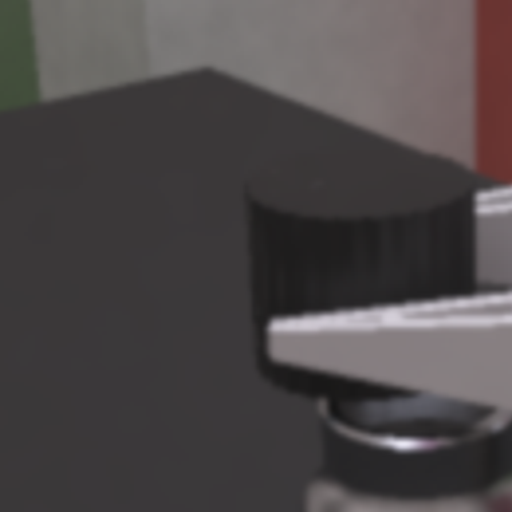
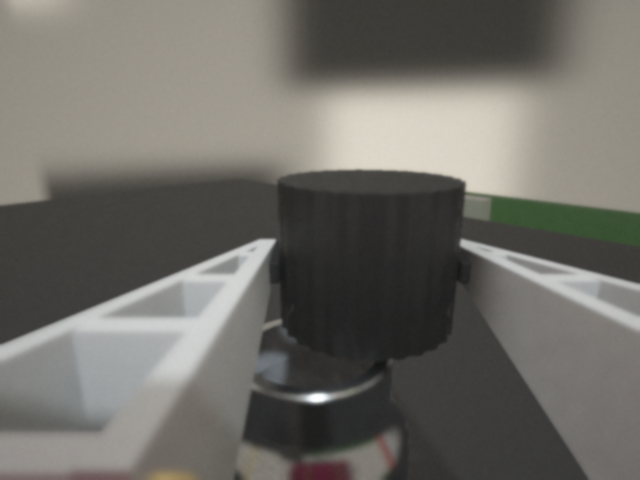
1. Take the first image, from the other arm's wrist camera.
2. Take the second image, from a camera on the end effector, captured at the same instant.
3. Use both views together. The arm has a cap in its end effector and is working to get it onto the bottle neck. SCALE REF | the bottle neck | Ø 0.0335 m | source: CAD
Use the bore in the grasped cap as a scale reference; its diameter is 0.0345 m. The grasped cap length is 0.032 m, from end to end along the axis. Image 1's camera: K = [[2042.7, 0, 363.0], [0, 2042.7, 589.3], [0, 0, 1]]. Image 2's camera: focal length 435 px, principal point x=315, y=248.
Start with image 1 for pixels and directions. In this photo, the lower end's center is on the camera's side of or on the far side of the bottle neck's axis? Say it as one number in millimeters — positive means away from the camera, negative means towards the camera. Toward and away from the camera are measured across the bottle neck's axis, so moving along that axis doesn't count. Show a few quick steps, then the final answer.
Image 1: lower end at x=366, y=358, bottle neck at x=419, y=399
Image 2: lower end at x=364, y=317, bottle neck at x=311, y=348
Let g be the gap along the axis, d the offset away from image 1's camera, and s the offset to the right in image 1
s ≈ -8.9 mm
In image 1 it looks 7.3 mm out along the axis: 0.91 g + 0.41 d + 0.01 s = 7.3
In image 2 it looks 12.4 mm across the axis (right is positive): 1.0 d + 0.07 s = 12.4
Solving: g = 2.3 mm, d = 13.0 mm
Answer: +13.0
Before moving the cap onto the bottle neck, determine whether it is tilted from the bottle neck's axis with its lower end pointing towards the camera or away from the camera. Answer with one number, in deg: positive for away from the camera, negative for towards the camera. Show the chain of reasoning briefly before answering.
Lower end at x=366, y=358
30 mm back along its center line: x=360, y=190
If it were straight, that would be at x=360, y=191
The difference has a component of 1.0 px away from the camera
At about 1.97 px/mm, that's 1.0 / 1.97 = 0.5 mm
Its tail end leans asin(0.5 / 30) = 1° that way, so its lower end points towards the camera
Answer: -1
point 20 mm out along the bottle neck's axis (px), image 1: x=417, y=287
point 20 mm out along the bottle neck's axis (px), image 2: x=309, y=257
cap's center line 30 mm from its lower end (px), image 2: x=369, y=186
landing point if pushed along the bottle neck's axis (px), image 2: x=364, y=325
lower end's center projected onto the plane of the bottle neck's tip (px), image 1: x=366, y=369
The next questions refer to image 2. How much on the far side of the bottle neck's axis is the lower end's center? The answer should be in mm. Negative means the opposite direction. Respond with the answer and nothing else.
+10.6
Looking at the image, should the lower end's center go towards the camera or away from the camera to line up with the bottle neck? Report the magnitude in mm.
towards, 10.6 mm
